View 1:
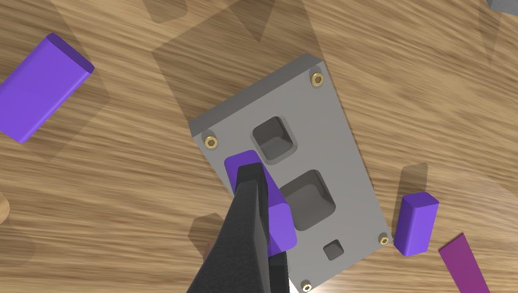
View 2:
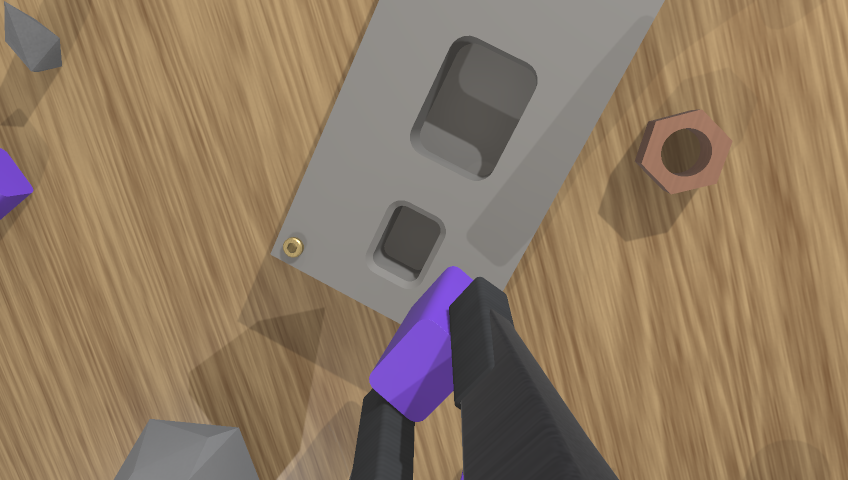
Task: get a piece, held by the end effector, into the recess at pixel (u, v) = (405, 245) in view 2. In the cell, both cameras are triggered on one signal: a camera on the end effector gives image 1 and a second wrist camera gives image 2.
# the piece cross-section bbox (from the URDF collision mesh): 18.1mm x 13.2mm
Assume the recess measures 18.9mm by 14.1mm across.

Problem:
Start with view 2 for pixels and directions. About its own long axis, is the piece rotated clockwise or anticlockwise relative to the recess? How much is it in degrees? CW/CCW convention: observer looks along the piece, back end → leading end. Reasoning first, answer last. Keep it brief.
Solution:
Across its leading end, its midline runs from (428, 288) to (469, 323)
Matched to the recess, that would run from (424, 293) to (473, 318)
So it's rolled about 14° clockwise
=> Clockwise, 14 deg
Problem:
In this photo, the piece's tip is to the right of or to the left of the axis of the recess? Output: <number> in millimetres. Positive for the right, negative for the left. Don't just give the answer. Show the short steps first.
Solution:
Leading end at (448, 306), recess at (405, 245)
Gap along the axis ≈ 16.3 mm
Pushed straight in, it lands at (456, 287)
Its miss has a component of 51.9 px to the right
Scale that way ≈ 3.64 px/mm
Offset = 51.9 / 3.64 = 14.3 mm
=> 14.3
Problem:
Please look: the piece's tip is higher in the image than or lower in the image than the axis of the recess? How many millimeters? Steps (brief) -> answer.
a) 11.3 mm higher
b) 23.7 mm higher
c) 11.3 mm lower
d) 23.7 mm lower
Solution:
Leading end at (448, 306), recess at (405, 245)
Gap along the axis ≈ 16.3 mm
Pushed straight in, it lands at (456, 287)
Its miss has a component of 40.3 px toward the bottom of the picture
Scale that way ≈ 3.58 px/mm
Offset = 40.3 / 3.58 = 11.3 mm
=> c
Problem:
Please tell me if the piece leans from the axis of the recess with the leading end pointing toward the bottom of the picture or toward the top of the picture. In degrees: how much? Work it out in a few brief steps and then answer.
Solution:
Leading end at (448, 306)
30 mm back along its center line: (428, 355)
If it were straight, that would be at (428, 353)
The difference has a component of 2.4 px toward the bottom of the picture
At about 4.85 px/mm, that's 2.4 / 4.85 = 0.5 mm
Its back end leans asin(0.5 / 30) = 1° that way, so its leading end points toward the top of the picture
=> Up, 1 deg
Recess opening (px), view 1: (274, 140)
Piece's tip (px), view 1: (244, 173)
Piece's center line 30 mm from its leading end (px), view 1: (266, 217)
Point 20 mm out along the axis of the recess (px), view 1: (290, 161)
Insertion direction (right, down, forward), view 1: [-0.27, -0.42, 0.87]
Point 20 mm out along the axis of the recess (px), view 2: (387, 262)
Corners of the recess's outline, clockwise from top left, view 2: (396, 202), (443, 226), (412, 286), (367, 263)
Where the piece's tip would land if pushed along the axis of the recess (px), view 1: (235, 154)
